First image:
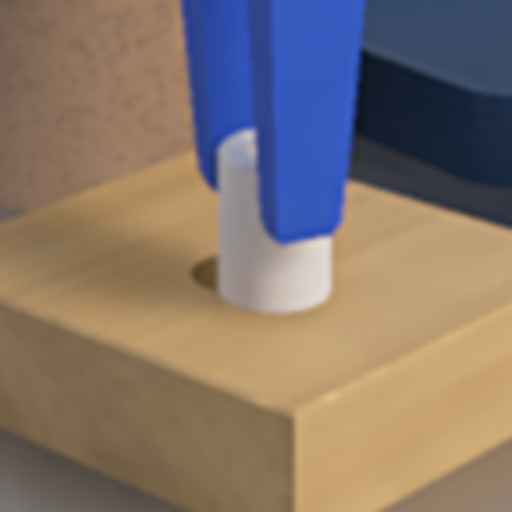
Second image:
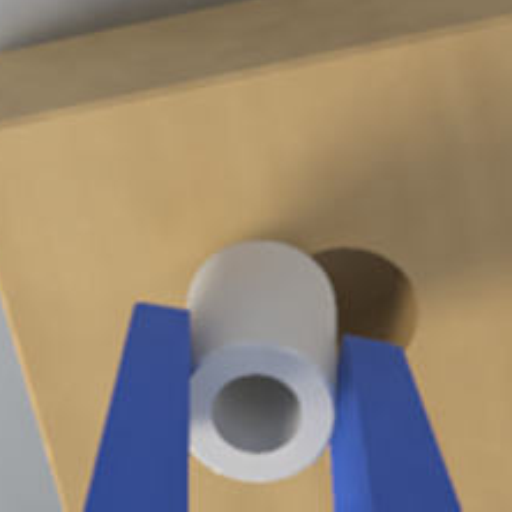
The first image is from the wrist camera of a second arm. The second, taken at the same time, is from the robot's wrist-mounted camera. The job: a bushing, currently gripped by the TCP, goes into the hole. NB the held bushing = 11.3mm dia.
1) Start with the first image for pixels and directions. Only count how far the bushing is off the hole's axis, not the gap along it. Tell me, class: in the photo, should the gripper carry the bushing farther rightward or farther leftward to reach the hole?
It should carry it farther leftward.
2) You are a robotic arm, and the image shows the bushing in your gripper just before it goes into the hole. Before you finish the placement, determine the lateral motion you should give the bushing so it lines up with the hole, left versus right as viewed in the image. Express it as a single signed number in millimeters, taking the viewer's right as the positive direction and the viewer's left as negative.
-3 mm
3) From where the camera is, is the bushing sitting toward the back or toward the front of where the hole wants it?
front
